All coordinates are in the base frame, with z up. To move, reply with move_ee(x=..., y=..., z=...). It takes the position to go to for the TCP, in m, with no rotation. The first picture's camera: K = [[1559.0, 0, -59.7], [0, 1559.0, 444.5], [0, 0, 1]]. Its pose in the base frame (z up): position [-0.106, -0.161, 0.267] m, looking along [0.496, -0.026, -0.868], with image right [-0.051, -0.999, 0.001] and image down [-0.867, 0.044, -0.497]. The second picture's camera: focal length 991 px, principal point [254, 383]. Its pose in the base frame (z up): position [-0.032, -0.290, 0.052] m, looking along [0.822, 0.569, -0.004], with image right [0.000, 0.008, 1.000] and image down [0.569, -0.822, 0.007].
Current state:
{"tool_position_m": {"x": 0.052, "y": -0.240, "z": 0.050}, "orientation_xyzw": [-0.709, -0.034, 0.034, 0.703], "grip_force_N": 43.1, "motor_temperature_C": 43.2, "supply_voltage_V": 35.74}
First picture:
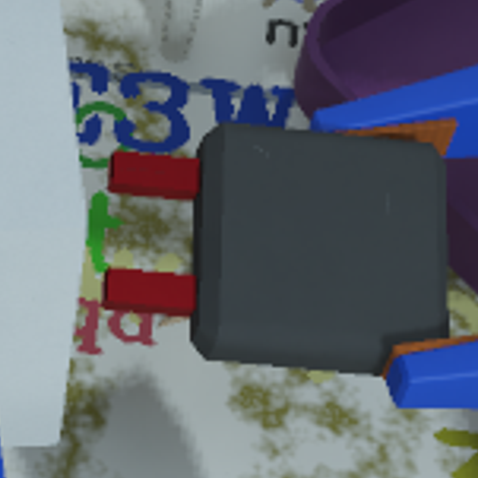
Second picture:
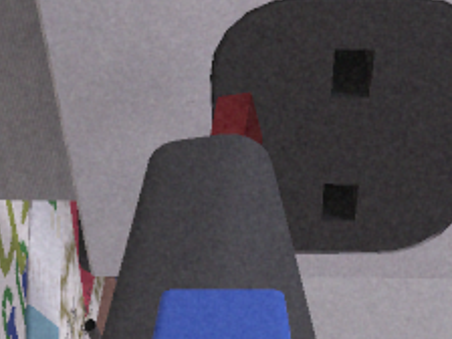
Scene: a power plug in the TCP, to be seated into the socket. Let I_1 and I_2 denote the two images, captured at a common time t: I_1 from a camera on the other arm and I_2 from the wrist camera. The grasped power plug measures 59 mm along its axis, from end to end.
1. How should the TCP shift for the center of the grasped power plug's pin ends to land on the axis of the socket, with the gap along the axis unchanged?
move_ee(x=0.052, y=-0.240, z=0.061)
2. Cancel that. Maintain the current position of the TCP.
move_ee(x=0.052, y=-0.240, z=0.050)
